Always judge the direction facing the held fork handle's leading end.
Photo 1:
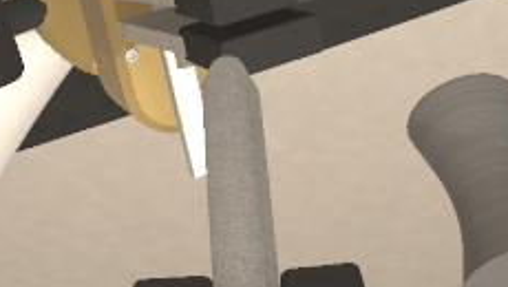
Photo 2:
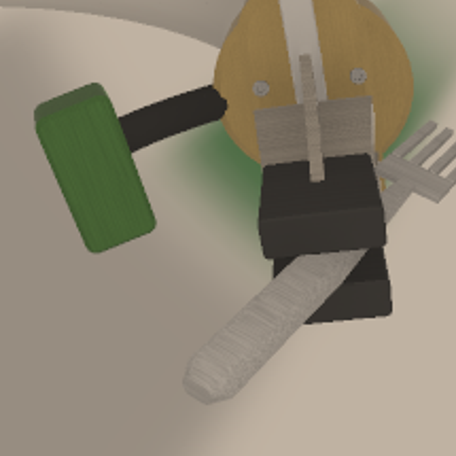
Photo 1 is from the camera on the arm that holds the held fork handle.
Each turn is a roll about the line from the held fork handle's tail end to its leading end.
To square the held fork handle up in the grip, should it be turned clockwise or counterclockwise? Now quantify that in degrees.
19 degrees counterclockwise
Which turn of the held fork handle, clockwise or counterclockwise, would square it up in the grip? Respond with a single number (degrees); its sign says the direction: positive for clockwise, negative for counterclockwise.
-19
